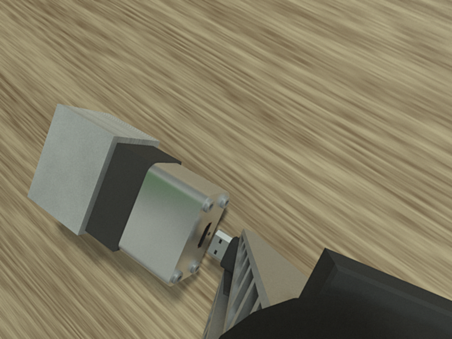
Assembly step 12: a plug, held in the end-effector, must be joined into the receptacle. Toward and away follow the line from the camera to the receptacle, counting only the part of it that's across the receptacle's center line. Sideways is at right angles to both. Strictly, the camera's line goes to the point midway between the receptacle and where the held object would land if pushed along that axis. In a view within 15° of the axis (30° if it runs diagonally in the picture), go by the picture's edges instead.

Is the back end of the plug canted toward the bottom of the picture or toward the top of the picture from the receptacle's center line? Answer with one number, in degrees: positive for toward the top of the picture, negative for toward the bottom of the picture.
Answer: 0
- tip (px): (213, 241)
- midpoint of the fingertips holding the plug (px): (237, 254)
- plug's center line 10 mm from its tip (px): (229, 251)
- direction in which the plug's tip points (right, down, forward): [-0.82, -0.44, 0.36]
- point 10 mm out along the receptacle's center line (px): (219, 245)
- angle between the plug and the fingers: 64°
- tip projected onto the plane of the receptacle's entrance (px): (203, 235)
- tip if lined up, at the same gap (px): (213, 241)
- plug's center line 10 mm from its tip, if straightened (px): (229, 251)
